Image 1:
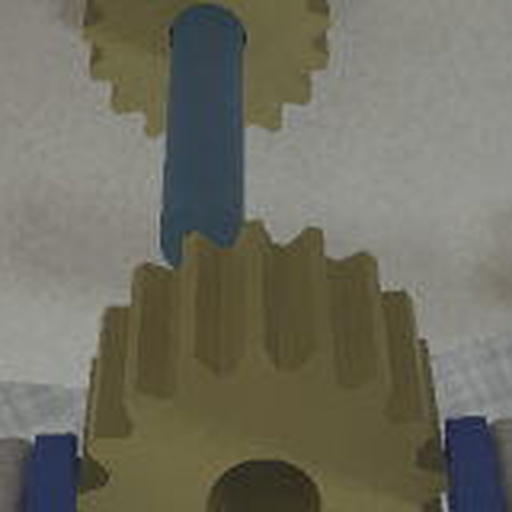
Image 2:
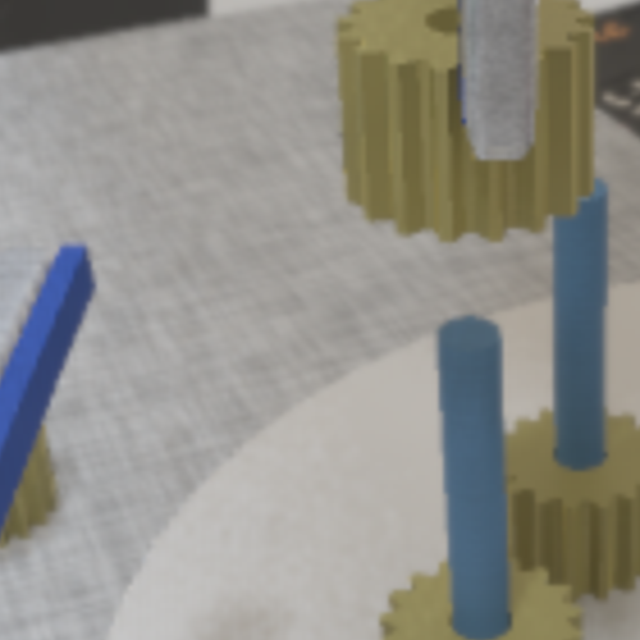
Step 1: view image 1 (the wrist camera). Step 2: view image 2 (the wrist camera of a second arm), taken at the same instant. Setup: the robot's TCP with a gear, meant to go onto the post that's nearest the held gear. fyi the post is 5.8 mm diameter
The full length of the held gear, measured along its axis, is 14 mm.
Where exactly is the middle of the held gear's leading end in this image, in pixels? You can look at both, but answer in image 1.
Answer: [260, 369]
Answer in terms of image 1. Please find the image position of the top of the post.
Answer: [202, 240]
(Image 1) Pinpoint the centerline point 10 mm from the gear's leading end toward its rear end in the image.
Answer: [263, 464]
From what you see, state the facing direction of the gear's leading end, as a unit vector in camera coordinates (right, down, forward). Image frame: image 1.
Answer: [-0.05, -0.40, 0.91]
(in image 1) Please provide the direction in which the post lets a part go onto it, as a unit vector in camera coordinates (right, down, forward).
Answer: [-0.05, -0.40, 0.91]
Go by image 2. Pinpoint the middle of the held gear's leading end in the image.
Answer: [469, 183]
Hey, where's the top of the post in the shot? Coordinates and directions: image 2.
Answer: [468, 333]
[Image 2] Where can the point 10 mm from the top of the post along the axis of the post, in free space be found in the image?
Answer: [465, 233]
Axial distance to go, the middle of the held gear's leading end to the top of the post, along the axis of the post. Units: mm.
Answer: 16.7 mm
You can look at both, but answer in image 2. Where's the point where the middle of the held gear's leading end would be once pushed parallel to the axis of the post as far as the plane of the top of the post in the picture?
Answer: [474, 356]
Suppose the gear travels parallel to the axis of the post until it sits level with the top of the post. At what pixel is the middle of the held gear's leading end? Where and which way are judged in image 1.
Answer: [257, 236]
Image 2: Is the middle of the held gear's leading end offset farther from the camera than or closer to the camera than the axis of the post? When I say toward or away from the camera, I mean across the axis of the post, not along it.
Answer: closer
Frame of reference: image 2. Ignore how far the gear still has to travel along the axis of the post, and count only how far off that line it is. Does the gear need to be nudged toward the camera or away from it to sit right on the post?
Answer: Away from it
